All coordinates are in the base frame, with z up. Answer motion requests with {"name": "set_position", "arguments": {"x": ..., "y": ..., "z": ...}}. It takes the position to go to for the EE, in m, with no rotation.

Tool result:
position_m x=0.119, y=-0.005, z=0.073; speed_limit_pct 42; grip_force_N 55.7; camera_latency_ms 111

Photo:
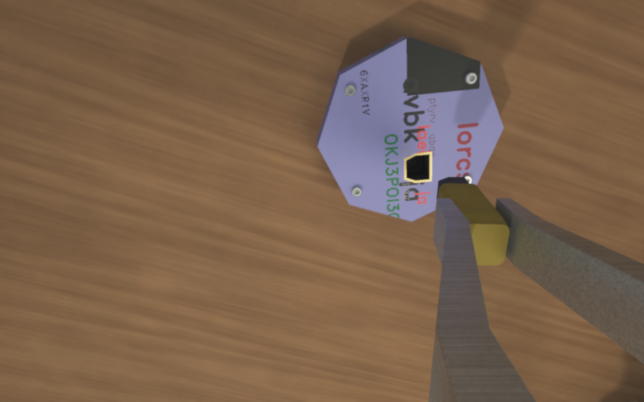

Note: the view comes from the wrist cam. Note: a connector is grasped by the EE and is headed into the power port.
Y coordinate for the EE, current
-0.005 m
